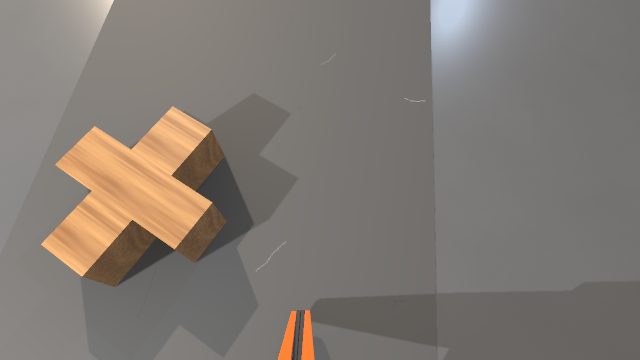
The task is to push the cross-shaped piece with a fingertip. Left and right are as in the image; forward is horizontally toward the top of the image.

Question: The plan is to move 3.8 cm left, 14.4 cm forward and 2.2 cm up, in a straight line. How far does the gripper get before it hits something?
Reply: All the way

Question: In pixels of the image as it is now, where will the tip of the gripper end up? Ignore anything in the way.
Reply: [236, 43]

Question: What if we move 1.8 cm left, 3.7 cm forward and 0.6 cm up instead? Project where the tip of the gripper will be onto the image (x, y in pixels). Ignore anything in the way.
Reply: [265, 236]

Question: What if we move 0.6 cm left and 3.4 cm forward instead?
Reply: [289, 245]
